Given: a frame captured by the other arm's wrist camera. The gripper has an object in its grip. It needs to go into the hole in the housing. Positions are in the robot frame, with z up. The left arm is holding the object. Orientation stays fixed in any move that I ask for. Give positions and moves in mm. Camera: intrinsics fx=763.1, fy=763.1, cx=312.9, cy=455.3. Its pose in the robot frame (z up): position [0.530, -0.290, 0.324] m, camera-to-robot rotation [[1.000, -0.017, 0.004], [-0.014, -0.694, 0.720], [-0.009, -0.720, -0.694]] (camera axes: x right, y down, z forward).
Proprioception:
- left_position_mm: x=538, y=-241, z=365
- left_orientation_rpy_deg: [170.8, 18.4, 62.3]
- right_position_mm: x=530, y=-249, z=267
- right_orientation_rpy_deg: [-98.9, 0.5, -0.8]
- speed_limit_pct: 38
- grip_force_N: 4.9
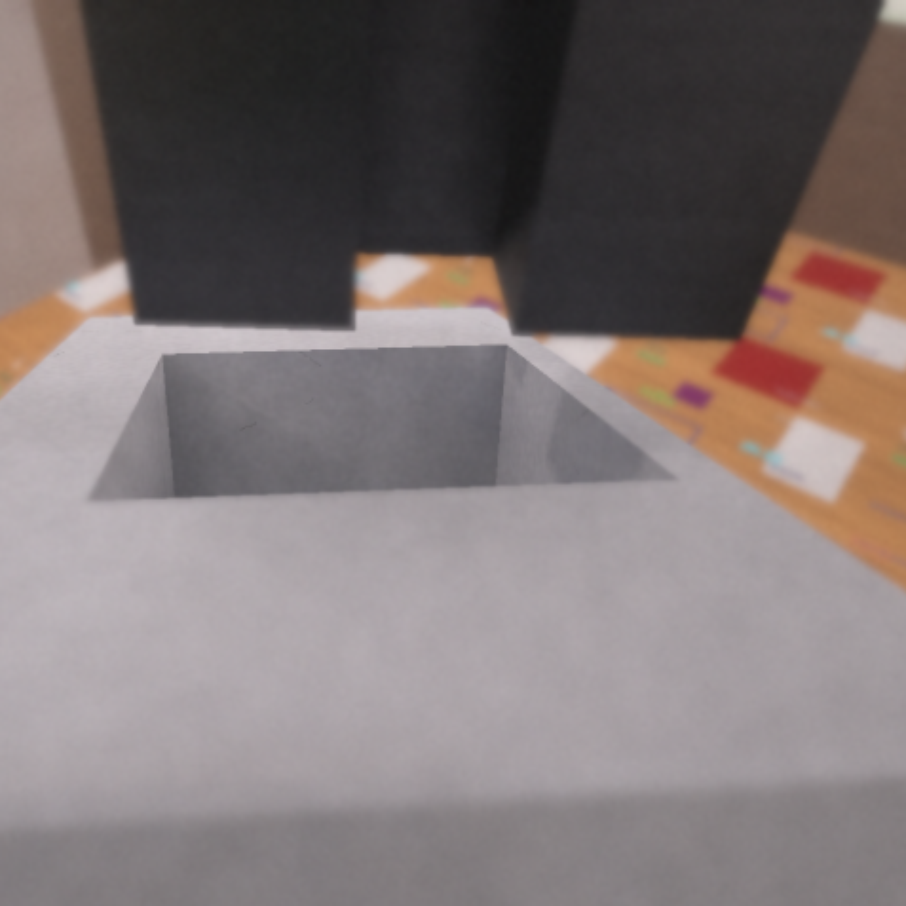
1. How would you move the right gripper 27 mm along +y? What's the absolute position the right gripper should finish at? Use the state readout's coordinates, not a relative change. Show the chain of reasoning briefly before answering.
Now at x=530, y=-249, z=267
Move by x=0, y=27, z=0
x: 530 + 0 = 530
y: -249 + 27 = -222
z: 267 + 0 = 267
=> x=530, y=-222, z=267
